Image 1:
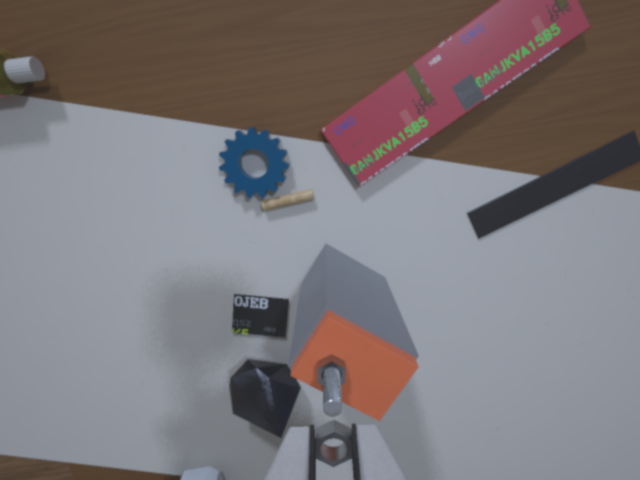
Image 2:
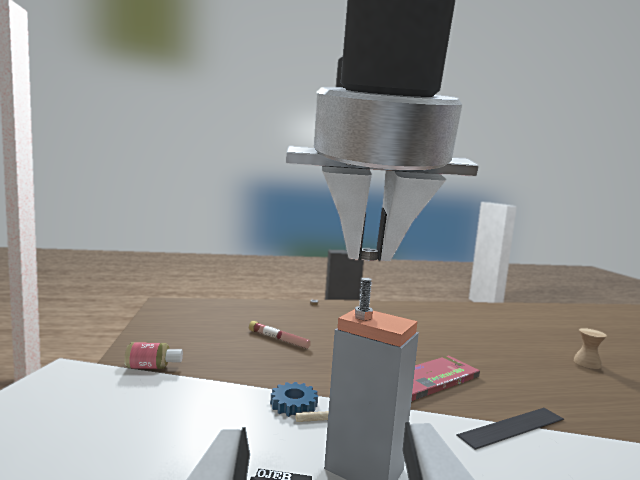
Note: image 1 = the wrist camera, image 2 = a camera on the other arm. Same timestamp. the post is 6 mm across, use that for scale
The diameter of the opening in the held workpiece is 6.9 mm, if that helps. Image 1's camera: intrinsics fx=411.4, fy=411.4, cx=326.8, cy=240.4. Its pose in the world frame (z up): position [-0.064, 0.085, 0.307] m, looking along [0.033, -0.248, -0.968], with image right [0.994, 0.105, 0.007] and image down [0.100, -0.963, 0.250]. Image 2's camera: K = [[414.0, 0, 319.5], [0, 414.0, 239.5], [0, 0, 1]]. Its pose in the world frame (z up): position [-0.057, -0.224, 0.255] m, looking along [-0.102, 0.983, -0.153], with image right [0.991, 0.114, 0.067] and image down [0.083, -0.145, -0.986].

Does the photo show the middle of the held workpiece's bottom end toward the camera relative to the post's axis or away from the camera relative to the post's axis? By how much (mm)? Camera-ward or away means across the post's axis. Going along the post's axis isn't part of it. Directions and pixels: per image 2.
0.0 mm
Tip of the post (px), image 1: [332, 408]
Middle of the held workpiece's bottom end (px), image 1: [333, 436]
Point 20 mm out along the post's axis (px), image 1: [334, 459]
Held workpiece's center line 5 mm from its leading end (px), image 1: [333, 449]
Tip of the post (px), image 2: [366, 278]
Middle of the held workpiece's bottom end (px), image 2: [368, 259]
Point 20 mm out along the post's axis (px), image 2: [369, 244]
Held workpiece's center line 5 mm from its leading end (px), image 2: [369, 250]
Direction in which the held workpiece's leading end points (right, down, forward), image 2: [-0.07, 0.99, 0.16]
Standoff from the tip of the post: 11.5 mm
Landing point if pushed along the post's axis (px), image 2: [366, 278]
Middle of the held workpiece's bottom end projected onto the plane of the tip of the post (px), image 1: [332, 408]
